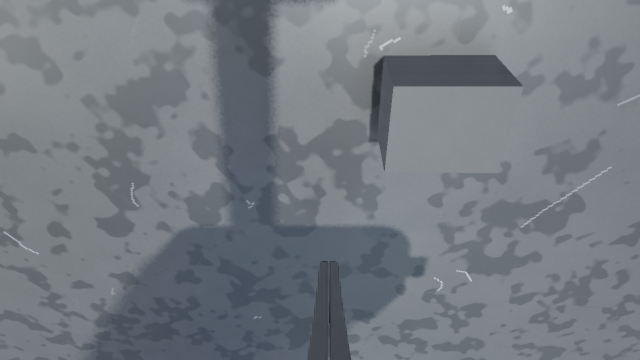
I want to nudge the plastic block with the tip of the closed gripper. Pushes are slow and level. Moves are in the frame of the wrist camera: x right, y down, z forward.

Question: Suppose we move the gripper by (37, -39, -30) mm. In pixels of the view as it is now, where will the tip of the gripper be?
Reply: (488, 128)

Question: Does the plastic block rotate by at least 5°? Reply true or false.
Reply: true
